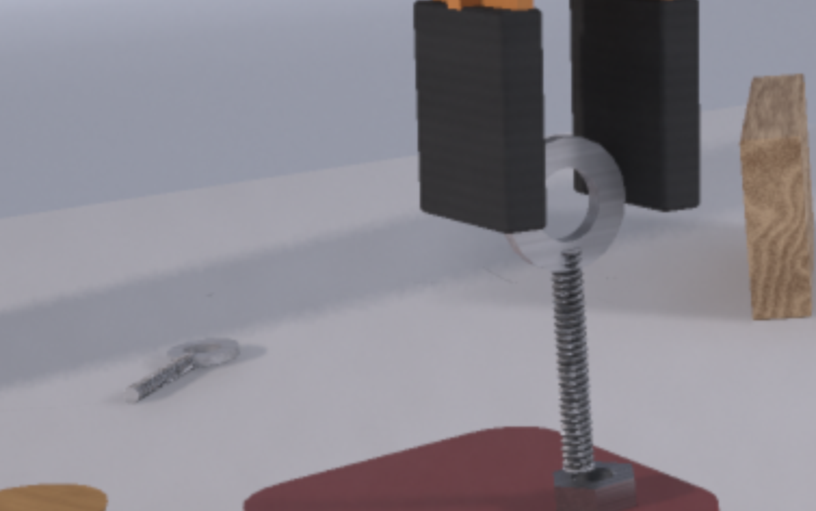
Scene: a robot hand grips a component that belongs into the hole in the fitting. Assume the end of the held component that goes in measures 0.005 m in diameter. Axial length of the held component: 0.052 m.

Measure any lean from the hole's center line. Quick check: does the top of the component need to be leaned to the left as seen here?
Yes.
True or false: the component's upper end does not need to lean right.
true
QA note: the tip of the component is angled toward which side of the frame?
Left
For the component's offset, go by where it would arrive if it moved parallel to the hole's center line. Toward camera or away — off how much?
3 mm away from the camera.
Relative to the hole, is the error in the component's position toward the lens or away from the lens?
Away from the lens
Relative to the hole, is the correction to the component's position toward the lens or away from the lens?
Toward the lens
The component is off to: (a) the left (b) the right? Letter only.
a
